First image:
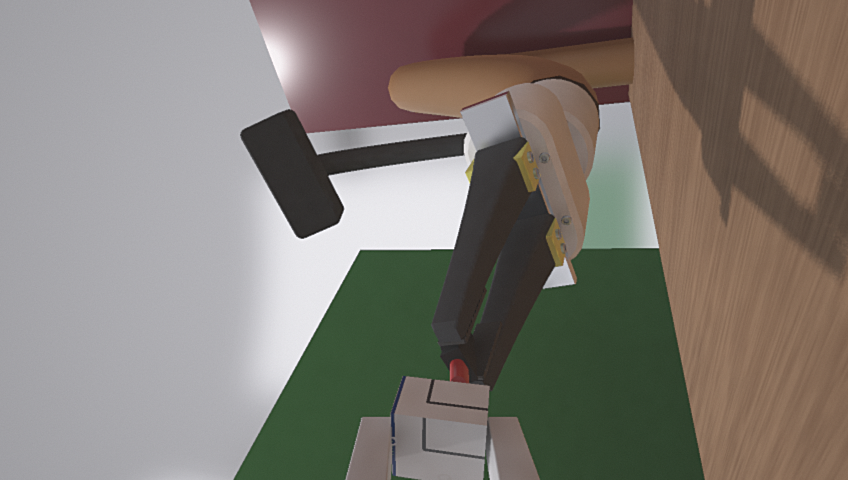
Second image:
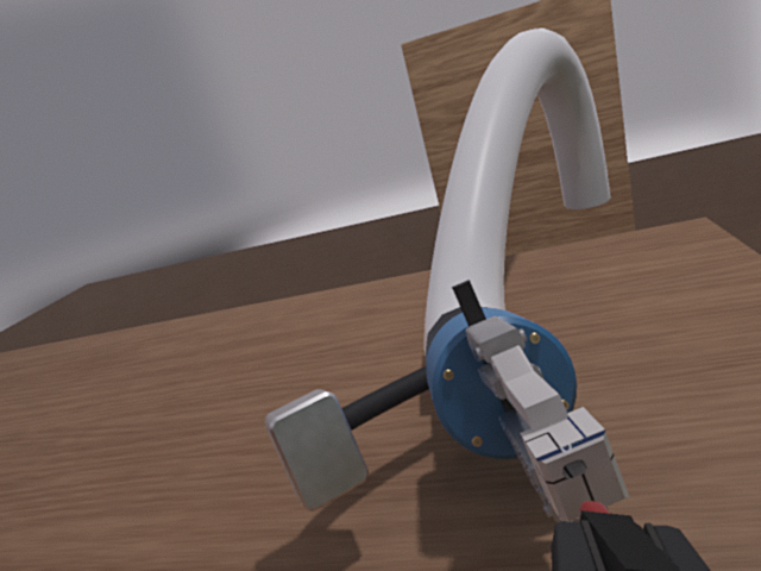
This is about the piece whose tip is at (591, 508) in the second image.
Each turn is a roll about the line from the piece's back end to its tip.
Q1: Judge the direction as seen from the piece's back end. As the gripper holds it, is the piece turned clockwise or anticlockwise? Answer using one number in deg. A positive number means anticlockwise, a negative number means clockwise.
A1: -6
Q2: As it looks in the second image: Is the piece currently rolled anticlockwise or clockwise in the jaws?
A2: Clockwise
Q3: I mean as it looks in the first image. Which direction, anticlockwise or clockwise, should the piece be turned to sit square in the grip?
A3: Clockwise
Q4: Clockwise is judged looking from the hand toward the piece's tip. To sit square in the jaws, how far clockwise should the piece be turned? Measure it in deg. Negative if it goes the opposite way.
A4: -6
